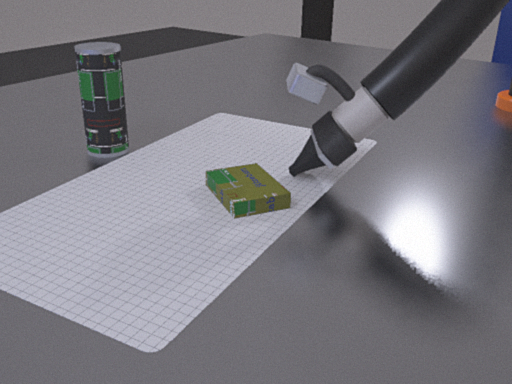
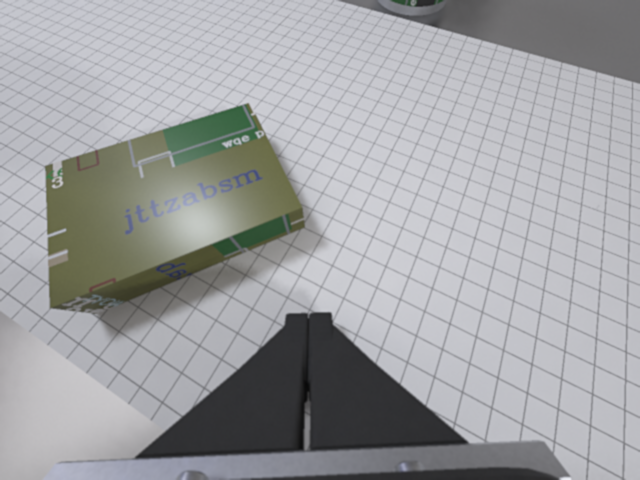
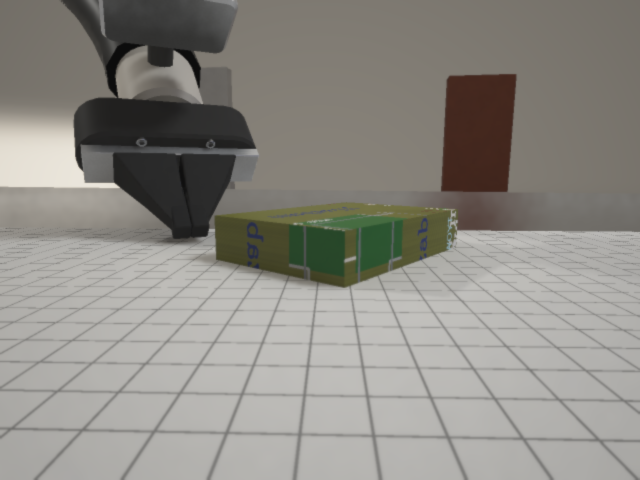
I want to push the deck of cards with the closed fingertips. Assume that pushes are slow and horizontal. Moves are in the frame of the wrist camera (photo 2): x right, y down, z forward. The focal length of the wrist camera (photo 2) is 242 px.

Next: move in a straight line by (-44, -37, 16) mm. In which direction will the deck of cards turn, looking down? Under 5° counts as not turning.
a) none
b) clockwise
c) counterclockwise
a

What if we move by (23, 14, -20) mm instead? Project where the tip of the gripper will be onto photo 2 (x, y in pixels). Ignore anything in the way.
(389, 395)

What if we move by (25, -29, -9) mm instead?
(385, 243)

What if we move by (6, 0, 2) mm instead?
(325, 319)
